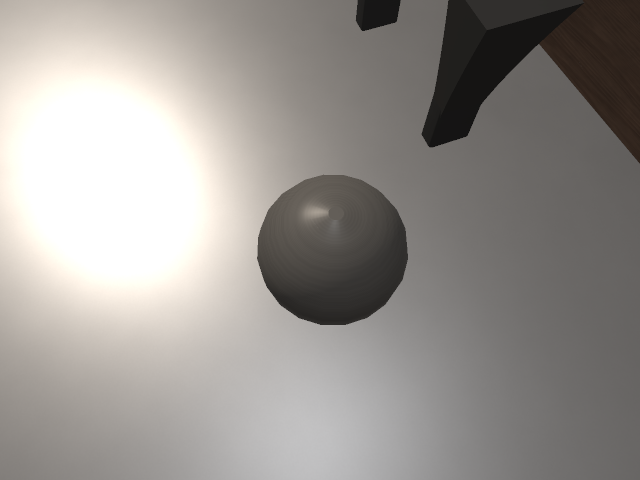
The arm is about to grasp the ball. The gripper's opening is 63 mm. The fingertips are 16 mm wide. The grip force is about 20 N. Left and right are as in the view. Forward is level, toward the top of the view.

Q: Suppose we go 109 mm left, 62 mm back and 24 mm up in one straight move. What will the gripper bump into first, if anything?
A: Nothing
